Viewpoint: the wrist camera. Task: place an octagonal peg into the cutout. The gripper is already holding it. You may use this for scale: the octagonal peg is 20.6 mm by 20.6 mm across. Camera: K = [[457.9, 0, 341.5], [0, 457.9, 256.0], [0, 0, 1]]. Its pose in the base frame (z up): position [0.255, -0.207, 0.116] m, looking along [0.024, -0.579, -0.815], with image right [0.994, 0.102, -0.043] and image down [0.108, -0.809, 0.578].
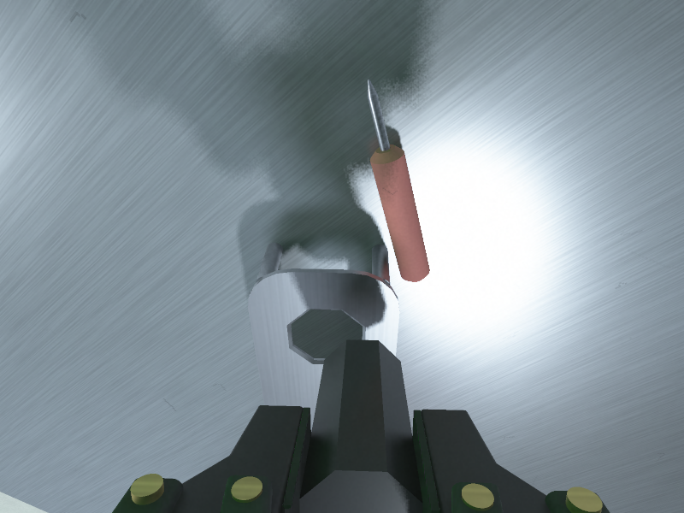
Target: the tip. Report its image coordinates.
(362, 374)
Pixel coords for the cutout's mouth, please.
(326, 338)
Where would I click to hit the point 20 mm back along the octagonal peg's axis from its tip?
(361, 419)
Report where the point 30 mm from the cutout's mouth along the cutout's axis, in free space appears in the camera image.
(318, 425)
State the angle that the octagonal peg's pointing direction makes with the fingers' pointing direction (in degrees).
1
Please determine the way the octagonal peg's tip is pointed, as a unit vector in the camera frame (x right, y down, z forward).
[0.05, -0.26, 0.96]
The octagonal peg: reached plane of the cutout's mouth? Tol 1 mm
No
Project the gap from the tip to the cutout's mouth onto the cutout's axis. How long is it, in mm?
14 mm
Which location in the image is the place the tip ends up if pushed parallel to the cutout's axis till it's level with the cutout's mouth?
(362, 336)
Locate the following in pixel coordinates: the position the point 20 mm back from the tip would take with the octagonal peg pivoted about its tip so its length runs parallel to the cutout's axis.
(361, 441)
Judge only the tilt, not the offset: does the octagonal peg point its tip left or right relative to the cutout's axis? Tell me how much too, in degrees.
1° right
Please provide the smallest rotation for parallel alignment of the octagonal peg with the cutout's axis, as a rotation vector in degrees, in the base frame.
[20, 3, 0]
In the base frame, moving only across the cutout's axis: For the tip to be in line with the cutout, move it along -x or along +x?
-x
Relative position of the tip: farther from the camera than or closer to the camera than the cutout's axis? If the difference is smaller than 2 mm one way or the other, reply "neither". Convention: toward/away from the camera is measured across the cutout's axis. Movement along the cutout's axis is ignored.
neither
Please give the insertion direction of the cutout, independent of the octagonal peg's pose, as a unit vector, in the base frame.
[0.00, 0.00, -1.00]
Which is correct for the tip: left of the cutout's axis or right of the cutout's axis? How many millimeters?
11 mm right
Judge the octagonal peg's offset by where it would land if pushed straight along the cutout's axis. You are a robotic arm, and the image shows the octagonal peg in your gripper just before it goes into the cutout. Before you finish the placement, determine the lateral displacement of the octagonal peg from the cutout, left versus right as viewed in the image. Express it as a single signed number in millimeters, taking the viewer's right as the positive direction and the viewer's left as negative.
+11 mm
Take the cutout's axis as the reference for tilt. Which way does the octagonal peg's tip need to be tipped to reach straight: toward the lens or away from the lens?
Toward the lens, by 20°.
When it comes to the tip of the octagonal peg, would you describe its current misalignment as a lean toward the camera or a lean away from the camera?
Away
